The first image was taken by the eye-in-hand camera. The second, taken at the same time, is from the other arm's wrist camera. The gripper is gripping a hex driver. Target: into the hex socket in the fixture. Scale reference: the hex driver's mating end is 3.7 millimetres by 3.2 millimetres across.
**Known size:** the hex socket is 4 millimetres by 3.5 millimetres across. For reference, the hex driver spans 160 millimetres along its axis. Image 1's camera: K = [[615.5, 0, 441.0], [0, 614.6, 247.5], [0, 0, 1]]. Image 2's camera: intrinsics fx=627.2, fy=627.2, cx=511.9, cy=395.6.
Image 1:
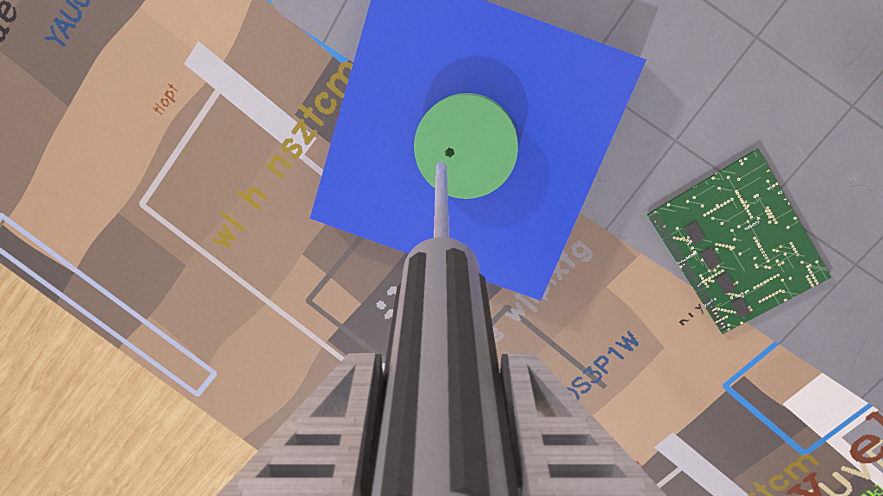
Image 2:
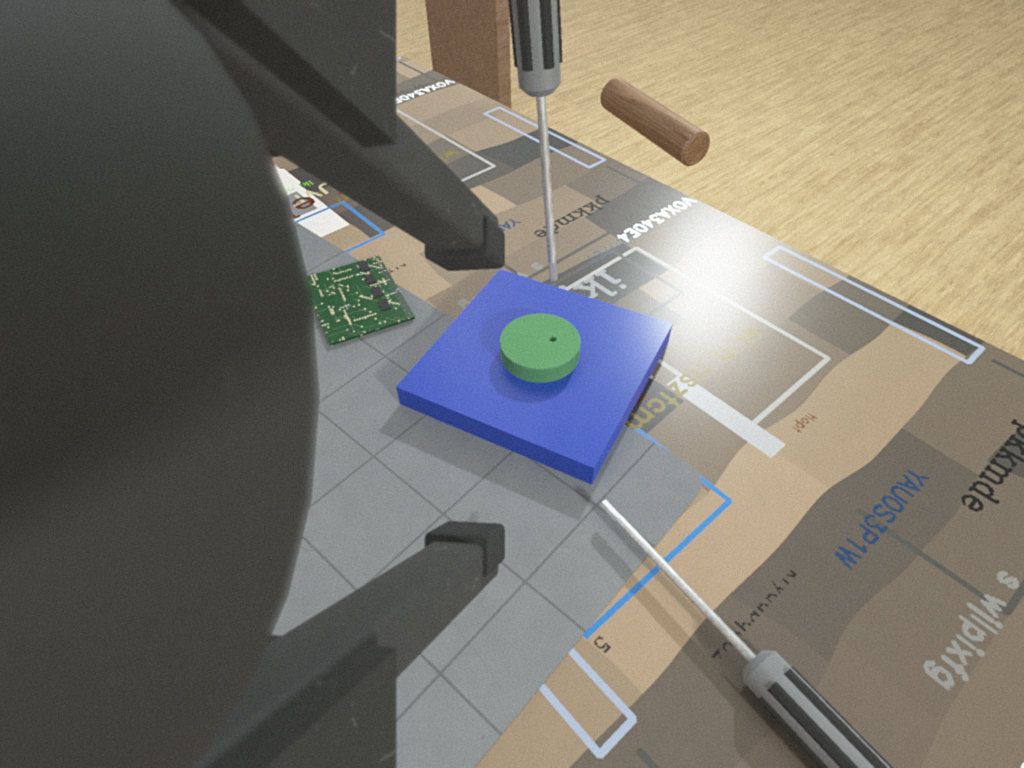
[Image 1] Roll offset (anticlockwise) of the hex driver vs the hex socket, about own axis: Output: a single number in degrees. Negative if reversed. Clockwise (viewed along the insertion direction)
19
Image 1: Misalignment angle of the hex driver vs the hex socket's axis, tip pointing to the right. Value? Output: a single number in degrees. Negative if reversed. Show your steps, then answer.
Tip at x=441, y=166
50 mm back along its center line: x=441, y=215
If it were straight, that would be at x=423, y=203
The difference has a component of 18.2 px to the right
At about 3.81 px/mm, that's 18.2 / 3.81 = 4.8 mm
Its back end leans asin(4.8 / 50) = 6° that way, so its tip points to the left
Answer: -6
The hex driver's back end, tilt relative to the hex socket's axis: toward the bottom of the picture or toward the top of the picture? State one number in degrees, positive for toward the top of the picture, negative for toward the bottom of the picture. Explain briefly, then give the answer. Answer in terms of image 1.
Tip at x=441, y=166
50 mm back along its center line: x=441, y=215
If it were straight, that would be at x=423, y=203
The difference has a component of 12.7 px toward the bottom of the picture
At about 3.71 px/mm, that's 12.7 / 3.71 = 3.4 mm
Its back end leans asin(3.4 / 50) = 4° that way, so its tip points toward the top of the picture
Answer: -4
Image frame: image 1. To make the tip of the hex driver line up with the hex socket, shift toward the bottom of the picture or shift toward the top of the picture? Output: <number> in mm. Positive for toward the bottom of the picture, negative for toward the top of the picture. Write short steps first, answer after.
Tip at x=441, y=166, hex socket at x=449, y=152
Gap along the axis ≈ 39.4 mm
Pushed straight in, it lands at x=451, y=147
Its miss has a component of 5.0 px toward the top of the picture
Scale that way ≈ 2.51 px/mm
Offset = 5.0 / 2.51 = 2.0 mm
Answer: 2.0
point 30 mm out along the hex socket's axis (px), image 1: x=442, y=167
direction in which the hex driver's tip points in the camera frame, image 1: [0.00, -0.38, 0.92]
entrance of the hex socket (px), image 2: x=552, y=338
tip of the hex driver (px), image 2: x=553, y=279
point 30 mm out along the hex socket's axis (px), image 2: x=554, y=292
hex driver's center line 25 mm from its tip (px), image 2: x=550, y=231
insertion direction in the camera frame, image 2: [0.02, 0.66, 0.75]
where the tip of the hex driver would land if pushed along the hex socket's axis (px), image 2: x=551, y=341
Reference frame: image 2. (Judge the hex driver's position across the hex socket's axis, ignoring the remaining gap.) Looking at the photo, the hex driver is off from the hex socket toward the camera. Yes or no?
Yes
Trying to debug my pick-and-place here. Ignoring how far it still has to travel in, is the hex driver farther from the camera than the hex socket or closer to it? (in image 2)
Closer
